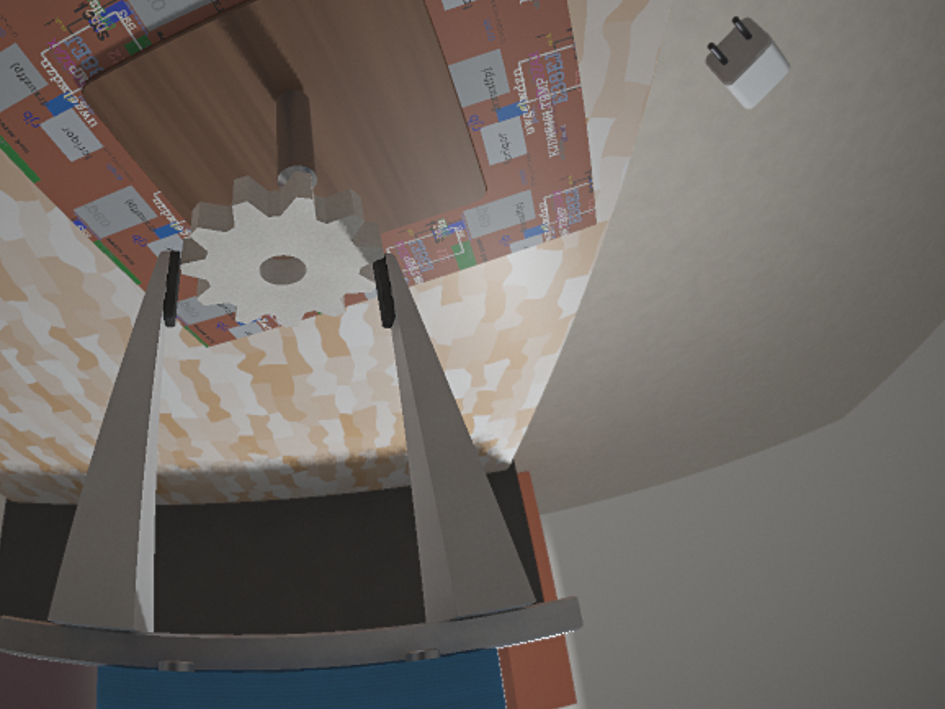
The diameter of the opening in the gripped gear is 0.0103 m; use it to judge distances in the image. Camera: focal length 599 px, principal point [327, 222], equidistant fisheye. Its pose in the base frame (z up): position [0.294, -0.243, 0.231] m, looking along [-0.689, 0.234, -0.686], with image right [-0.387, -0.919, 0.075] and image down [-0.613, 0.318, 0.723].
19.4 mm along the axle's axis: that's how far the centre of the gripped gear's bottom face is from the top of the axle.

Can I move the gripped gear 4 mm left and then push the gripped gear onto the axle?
Not yet. That move goes the wrong way. Move the gripped gear 4 mm right. Then push it straight on.
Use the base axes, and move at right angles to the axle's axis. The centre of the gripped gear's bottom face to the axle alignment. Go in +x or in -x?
-x
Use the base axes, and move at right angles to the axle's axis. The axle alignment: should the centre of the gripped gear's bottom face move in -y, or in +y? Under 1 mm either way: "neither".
-y
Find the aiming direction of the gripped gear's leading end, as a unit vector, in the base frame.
[0.00, 0.00, -1.00]
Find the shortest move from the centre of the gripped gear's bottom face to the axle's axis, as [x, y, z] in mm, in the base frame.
[-2.0, -3.8, 0.0]
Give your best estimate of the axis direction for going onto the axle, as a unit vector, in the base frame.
[0.00, 0.00, -1.00]
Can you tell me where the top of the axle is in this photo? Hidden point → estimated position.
[297, 186]
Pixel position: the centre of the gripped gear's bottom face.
[281, 244]
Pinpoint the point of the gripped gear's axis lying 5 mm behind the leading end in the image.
[282, 262]
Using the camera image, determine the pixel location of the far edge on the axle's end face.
[297, 194]
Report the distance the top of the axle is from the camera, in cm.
14.8 cm
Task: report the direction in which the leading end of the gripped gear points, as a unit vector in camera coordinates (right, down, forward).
[-0.08, -0.72, 0.69]
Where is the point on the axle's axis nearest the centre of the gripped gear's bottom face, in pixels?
[300, 244]
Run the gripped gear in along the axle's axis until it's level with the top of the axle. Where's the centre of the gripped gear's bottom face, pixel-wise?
[280, 186]
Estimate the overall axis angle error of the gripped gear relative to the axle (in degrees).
0°
